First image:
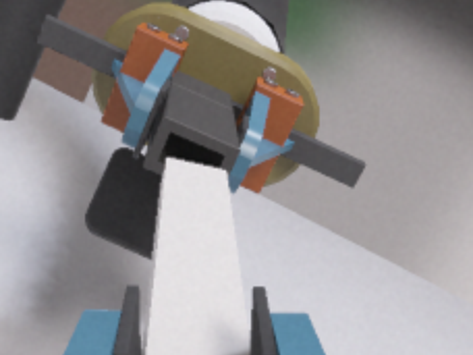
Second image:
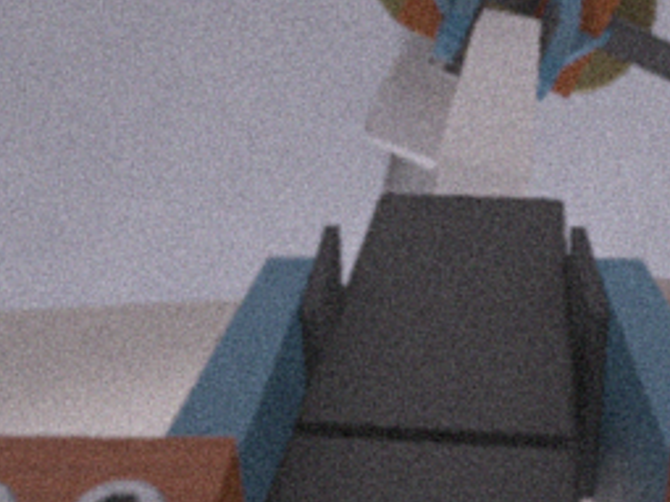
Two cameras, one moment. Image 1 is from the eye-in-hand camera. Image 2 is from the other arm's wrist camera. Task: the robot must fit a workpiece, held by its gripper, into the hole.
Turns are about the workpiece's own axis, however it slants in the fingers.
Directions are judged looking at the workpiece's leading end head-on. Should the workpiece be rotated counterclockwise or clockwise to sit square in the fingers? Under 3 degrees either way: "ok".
clockwise
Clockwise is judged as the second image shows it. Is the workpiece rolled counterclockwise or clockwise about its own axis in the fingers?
counterclockwise
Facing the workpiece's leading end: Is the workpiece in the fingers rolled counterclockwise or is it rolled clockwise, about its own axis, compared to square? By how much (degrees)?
counterclockwise, 12 degrees
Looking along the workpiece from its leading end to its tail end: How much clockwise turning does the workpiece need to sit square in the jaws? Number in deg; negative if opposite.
12
